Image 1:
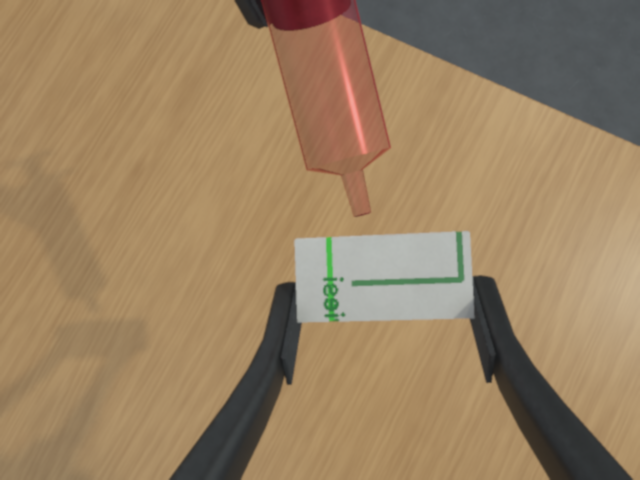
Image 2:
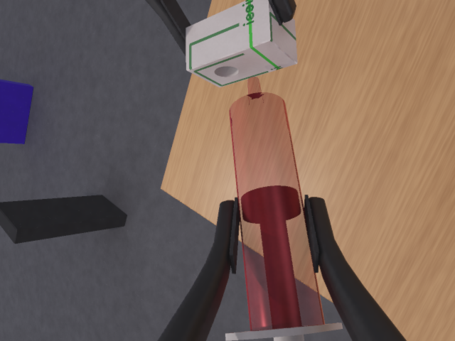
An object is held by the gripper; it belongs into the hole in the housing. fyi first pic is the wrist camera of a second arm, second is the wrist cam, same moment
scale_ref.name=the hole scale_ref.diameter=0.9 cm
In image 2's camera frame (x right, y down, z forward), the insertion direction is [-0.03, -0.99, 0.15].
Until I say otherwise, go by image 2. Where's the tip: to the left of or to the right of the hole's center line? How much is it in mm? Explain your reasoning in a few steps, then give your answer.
Tip at (253, 80), hole at (226, 71)
Gap along the axis ≈ 5.4 mm
Pushed straight in, it lands at (252, 66)
Its miss has a component of 26.3 px to the right
Scale that way ≈ 2.73 px/mm
Offset = 26.3 / 2.73 = 9.6 mm
So: 9.6 mm right
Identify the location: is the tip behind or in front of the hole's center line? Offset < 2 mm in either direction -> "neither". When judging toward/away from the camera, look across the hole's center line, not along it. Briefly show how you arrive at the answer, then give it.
Image 2: tip at (253, 80), hole at (226, 71)
Image 1: tip at (362, 214), hole at (409, 236)
Let g be the gap along the axis, d the offset away from image 2's camera, and s the offset to the right in image 2
s ≈ 9.6 mm
In image 2 it looks 3.2 mm out along the axis: 0.91 g + 0.42 d - 0.02 s = 3.2
In image 1 it looks 5.3 mm out along the axis: 1.0 g - 0.05 d - 0.03 s = 5.3
Solving: g = 5.4 mm, d = -3.6 mm
So: In front
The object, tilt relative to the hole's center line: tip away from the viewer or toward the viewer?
Away
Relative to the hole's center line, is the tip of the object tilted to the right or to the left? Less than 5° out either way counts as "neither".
neither
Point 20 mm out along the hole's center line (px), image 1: (405, 145)
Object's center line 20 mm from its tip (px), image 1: (340, 127)
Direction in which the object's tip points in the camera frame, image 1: [0.25, 0.96, 0.12]
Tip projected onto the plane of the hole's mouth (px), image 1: (363, 238)
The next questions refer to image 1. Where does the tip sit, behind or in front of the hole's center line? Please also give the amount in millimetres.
2.0 mm behind
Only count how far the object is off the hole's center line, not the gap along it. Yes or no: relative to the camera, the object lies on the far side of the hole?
Yes
